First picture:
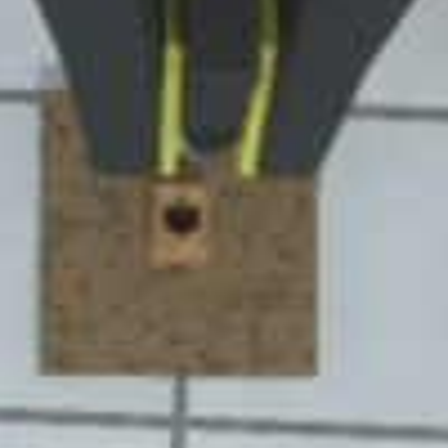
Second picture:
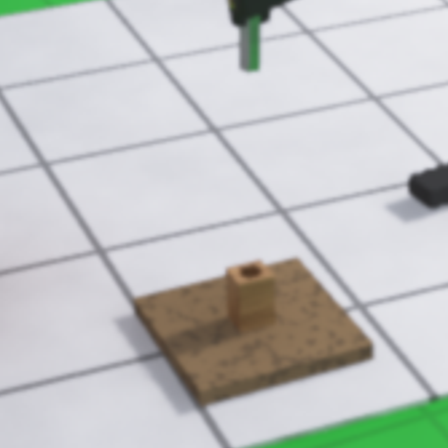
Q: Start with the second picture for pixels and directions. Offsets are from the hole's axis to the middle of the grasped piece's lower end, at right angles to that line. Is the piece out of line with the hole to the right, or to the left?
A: right

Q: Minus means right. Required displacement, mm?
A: 1.5 mm

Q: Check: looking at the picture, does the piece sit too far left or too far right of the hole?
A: Too far right
